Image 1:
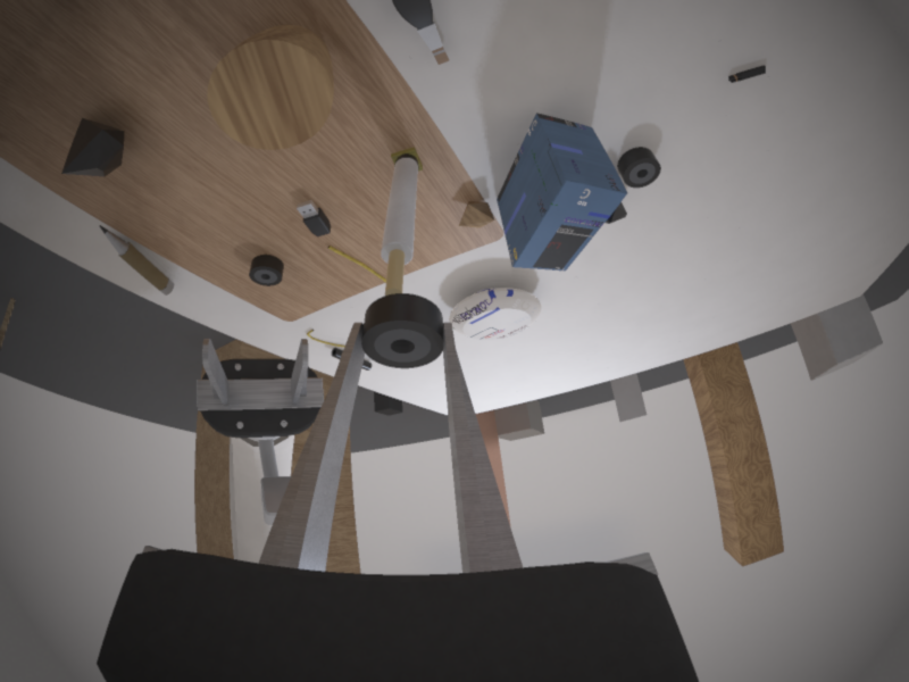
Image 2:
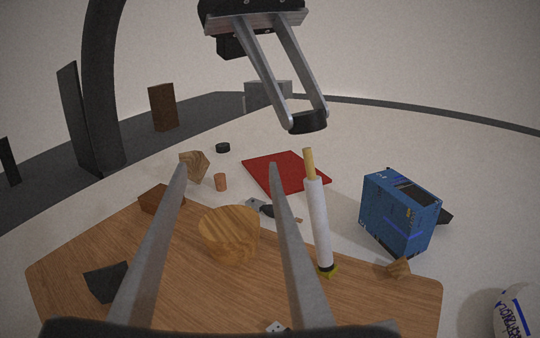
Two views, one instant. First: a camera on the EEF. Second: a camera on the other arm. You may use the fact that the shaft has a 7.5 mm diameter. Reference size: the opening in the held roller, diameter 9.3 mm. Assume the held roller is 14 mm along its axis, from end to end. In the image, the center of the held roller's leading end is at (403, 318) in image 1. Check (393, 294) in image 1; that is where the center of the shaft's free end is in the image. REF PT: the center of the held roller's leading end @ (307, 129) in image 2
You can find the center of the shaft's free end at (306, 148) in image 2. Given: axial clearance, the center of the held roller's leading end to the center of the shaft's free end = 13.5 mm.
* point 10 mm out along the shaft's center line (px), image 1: (392, 312)
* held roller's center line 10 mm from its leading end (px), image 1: (402, 338)
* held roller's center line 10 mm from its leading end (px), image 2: (305, 117)
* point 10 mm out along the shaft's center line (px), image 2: (304, 135)
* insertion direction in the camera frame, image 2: [0.22, 0.94, 0.28]
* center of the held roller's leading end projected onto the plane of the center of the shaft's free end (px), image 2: (311, 146)
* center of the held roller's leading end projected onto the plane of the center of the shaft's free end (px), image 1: (405, 293)
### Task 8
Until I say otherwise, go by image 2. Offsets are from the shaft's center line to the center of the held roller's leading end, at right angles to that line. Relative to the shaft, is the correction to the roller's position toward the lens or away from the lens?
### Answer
Toward the lens
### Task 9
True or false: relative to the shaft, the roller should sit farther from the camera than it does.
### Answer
False
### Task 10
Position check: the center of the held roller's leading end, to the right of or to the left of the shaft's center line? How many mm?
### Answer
3.9 mm right
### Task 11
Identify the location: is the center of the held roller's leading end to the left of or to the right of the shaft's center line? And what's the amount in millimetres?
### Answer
3.9 mm right
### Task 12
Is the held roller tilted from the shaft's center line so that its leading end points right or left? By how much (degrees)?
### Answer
0°
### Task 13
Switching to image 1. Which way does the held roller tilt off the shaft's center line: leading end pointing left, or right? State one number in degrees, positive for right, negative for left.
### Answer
0
